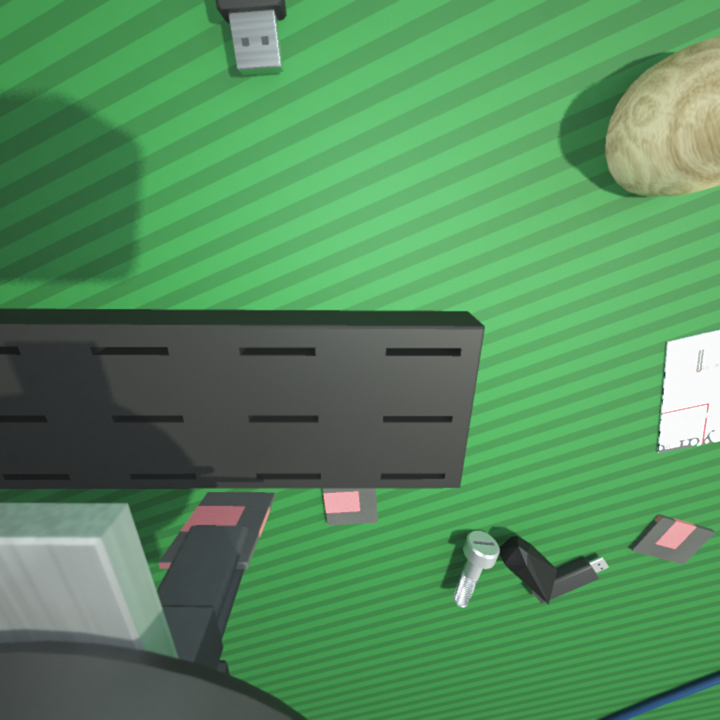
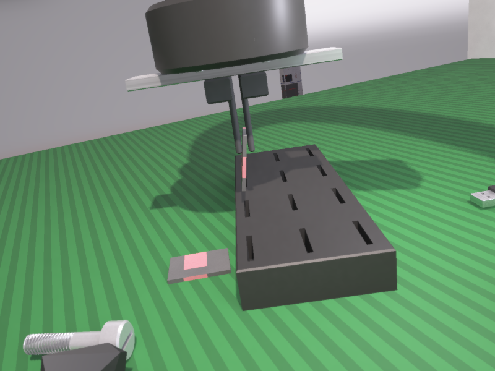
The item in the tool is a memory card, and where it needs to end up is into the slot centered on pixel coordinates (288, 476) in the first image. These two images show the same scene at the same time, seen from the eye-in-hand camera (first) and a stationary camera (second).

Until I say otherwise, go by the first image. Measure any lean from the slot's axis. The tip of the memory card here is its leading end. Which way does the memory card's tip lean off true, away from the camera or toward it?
Away
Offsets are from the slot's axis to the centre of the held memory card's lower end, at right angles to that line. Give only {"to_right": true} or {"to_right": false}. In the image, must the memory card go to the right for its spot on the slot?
{"to_right": true}
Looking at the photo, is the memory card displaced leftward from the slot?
Yes
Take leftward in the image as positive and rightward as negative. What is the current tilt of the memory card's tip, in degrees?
-4°
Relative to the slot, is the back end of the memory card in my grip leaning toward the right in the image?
No
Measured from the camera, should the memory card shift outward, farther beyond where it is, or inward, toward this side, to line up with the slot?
Inward
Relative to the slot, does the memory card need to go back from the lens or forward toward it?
Forward toward the lens, 5.5 mm.
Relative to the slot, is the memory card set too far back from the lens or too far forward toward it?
Too far back from the lens, 5.5 mm.
